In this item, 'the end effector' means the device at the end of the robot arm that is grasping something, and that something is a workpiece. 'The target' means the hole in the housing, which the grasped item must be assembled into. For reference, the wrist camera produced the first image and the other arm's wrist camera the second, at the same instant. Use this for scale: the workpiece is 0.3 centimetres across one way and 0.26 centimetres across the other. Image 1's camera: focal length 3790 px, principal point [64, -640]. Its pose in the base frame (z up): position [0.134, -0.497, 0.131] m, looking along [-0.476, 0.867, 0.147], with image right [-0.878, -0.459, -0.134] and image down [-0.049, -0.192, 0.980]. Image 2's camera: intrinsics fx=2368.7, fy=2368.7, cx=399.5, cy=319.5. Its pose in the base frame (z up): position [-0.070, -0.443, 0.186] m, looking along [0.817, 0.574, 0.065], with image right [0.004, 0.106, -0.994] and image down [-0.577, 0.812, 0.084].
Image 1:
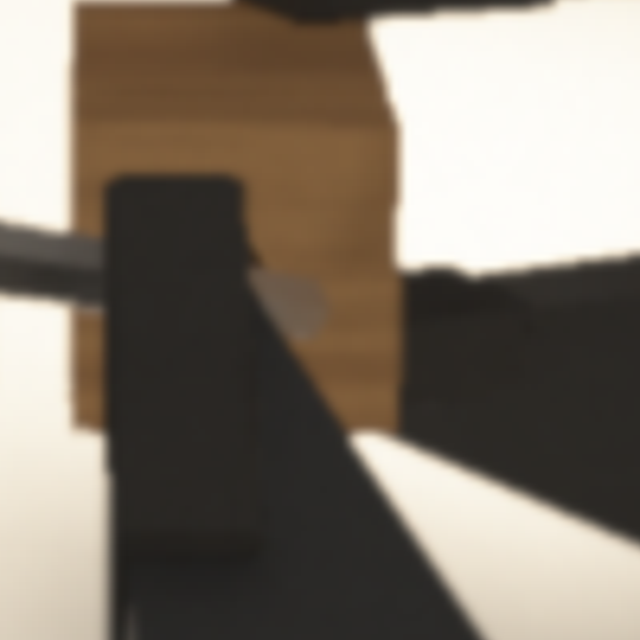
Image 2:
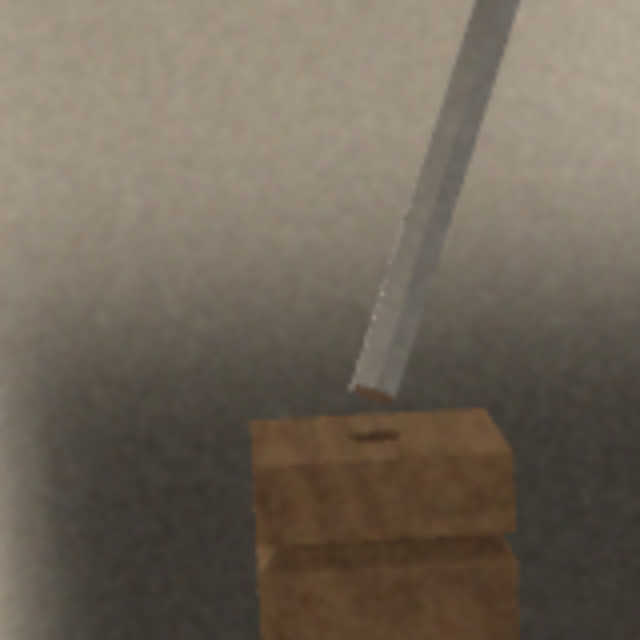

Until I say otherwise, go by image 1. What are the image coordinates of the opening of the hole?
[235, 280]
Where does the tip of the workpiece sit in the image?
[301, 308]
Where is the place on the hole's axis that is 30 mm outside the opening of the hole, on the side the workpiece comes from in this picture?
[273, 544]
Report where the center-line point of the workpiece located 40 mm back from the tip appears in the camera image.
[20, 262]
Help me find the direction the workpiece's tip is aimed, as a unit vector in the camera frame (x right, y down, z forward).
[0.31, 0.27, 0.91]
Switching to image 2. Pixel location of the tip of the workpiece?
[371, 395]
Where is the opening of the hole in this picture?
[375, 435]
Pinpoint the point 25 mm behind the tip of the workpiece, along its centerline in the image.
[494, 9]
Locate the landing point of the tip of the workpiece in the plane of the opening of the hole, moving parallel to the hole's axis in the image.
[373, 444]
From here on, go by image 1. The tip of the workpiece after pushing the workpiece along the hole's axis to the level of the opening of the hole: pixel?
[297, 286]
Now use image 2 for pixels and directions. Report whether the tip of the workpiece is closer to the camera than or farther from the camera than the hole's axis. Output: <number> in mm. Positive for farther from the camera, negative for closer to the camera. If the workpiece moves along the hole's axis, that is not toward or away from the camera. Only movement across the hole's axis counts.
-3
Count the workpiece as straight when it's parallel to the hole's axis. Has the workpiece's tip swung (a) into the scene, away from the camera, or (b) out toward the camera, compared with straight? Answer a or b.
b
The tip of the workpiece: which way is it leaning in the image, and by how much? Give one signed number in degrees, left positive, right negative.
20°
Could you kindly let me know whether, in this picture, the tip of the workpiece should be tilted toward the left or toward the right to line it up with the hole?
The tip should be tilted toward the right.
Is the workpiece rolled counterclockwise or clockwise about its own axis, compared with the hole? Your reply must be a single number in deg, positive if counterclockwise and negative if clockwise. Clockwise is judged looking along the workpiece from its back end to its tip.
1
